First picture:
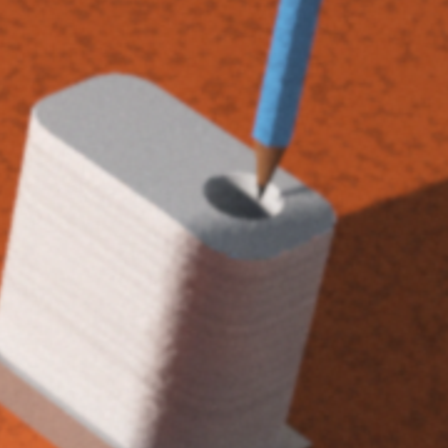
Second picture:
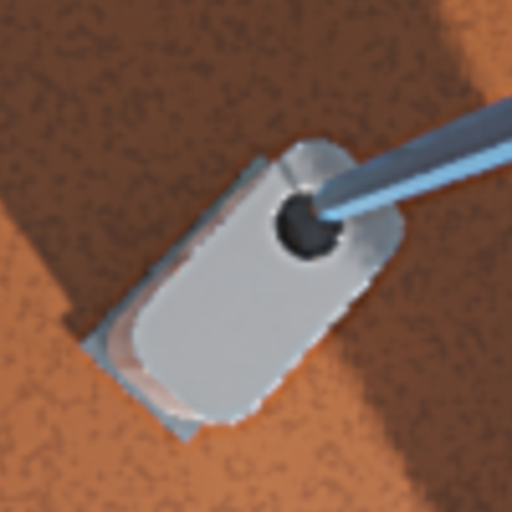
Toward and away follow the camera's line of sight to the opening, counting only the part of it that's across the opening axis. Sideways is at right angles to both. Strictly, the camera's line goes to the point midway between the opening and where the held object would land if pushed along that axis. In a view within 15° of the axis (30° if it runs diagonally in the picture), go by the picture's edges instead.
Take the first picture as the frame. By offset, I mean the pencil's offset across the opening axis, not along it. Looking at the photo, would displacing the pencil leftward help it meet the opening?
Yes
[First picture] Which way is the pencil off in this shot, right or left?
It's off to the right.
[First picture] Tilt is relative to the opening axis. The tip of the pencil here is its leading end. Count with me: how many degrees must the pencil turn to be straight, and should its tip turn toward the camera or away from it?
2.1 degrees, toward the camera.
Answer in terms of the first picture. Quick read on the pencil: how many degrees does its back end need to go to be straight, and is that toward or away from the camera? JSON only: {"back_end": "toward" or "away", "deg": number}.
{"back_end": "away", "deg": 2.1}
